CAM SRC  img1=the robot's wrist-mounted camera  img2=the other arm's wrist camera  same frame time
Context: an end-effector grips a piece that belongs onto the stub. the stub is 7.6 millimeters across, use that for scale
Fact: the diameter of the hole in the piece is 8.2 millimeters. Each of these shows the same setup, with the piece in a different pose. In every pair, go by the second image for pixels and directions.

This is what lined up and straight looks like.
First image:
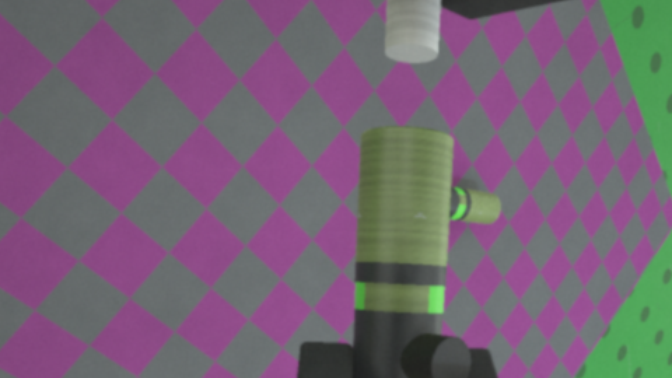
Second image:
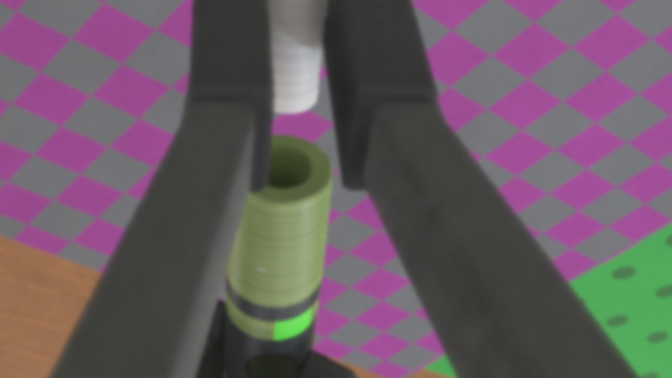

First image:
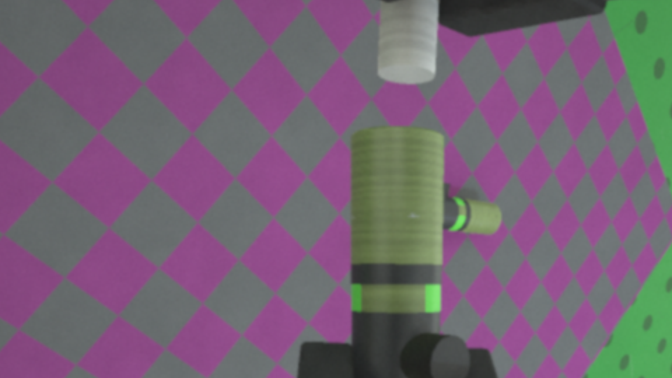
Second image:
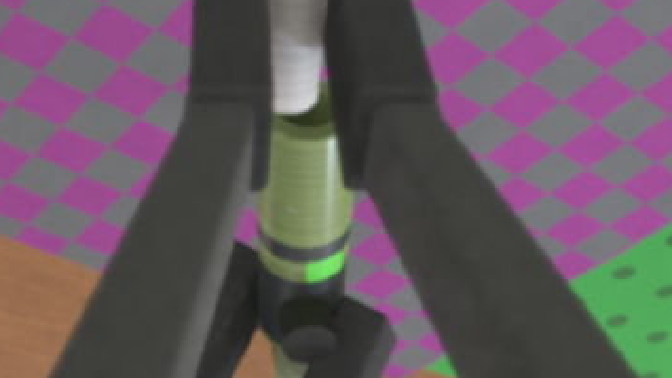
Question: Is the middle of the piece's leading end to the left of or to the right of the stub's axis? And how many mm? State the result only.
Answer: 2.9 mm right

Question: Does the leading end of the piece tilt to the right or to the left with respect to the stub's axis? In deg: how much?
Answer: 2° left

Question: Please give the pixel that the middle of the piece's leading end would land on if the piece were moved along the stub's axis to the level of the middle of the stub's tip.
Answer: x=311, y=67

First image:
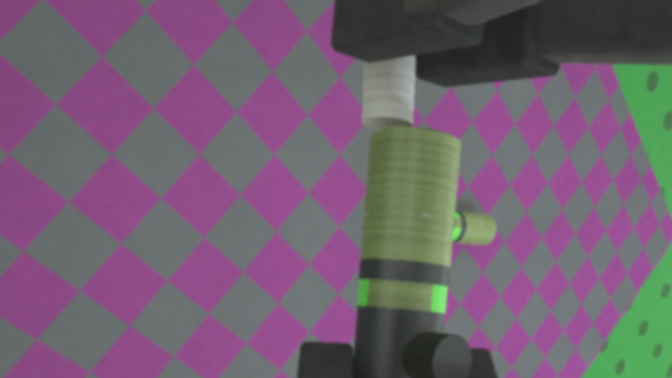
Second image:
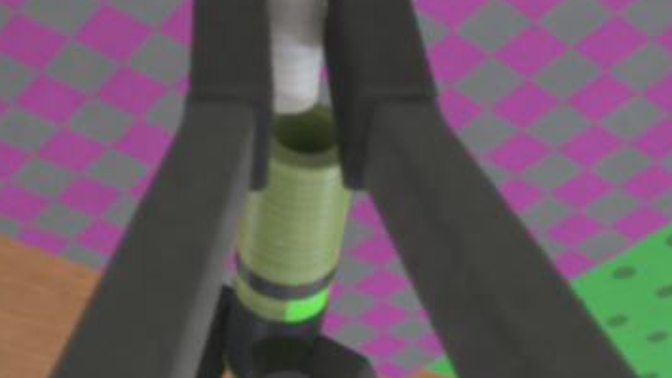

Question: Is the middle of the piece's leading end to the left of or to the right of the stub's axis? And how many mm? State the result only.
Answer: 2.7 mm right

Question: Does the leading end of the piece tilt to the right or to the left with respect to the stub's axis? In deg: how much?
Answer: 3° right

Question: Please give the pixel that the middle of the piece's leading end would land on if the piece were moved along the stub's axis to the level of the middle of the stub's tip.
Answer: x=306, y=115
